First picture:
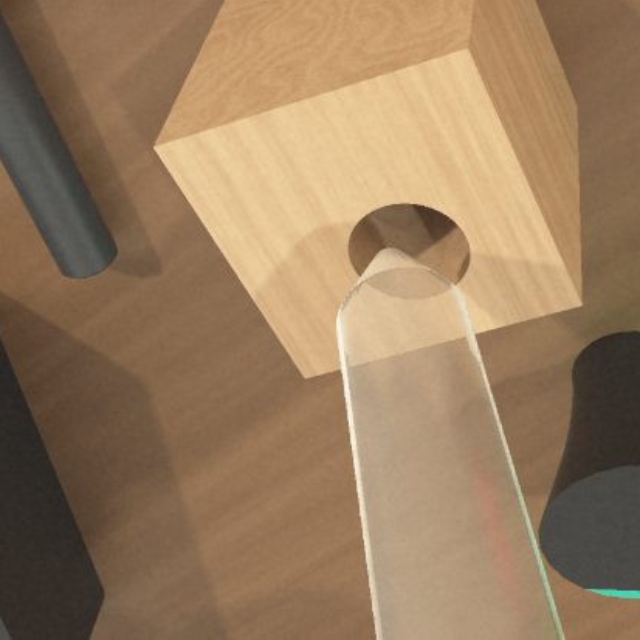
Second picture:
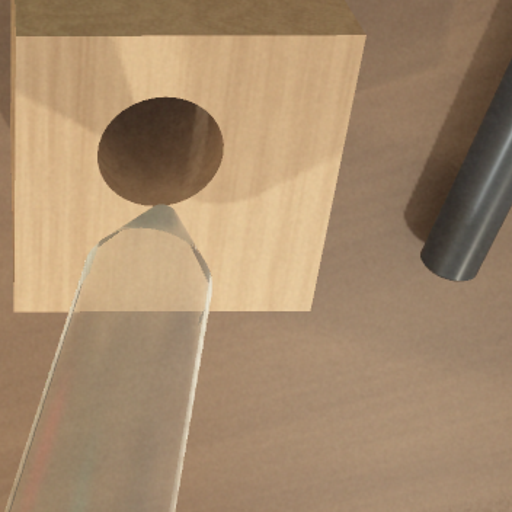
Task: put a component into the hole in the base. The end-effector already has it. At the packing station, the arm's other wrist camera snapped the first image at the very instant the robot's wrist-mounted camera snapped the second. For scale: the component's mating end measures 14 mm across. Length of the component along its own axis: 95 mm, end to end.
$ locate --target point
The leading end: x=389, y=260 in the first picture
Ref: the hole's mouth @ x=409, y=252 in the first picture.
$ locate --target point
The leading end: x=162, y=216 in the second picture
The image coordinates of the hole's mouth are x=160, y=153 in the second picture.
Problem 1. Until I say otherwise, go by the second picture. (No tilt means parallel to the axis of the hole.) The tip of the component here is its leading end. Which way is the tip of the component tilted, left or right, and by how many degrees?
Right, 14 degrees
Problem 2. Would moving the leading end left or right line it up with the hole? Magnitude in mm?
Right, 1.3 mm
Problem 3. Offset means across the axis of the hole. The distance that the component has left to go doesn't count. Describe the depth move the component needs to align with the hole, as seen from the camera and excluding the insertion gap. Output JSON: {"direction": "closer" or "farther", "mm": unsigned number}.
{"direction": "closer", "mm": 4.3}
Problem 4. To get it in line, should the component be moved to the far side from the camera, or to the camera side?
To the camera side, 4.3 mm.
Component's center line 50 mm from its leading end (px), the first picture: x=458, y=584
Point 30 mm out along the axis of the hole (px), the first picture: x=380, y=433
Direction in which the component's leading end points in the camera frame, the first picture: [-0.23, -0.50, 0.84]
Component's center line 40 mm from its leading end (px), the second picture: x=101, y=465
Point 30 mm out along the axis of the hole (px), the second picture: x=196, y=309
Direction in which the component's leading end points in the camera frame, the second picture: [0.25, -0.59, 0.77]
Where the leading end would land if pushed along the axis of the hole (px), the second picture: x=155, y=185
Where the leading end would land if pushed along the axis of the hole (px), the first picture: x=395, y=224
